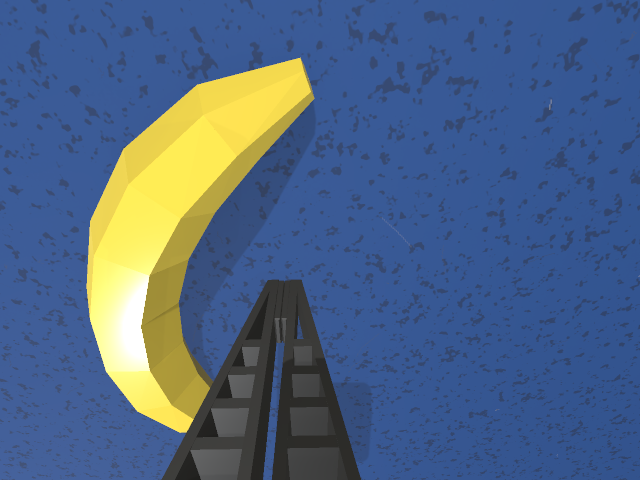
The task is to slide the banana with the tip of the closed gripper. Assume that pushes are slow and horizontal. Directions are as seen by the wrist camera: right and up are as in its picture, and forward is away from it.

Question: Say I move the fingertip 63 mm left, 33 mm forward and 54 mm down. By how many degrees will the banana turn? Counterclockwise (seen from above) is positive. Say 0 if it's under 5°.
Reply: -21

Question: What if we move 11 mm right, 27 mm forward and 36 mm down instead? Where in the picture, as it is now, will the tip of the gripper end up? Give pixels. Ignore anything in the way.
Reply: [317, 368]
